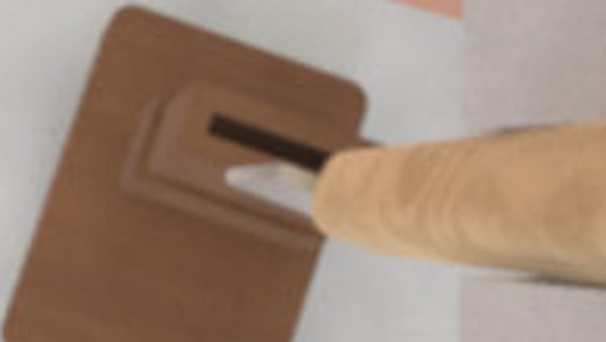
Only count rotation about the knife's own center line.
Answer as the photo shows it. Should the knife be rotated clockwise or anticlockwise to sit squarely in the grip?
anticlockwise
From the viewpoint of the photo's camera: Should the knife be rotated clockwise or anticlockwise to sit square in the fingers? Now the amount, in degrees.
anticlockwise, 20.3 deg
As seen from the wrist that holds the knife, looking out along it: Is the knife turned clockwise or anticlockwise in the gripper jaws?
clockwise
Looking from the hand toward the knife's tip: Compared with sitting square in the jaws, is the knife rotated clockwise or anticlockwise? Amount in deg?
clockwise, 20.3 deg
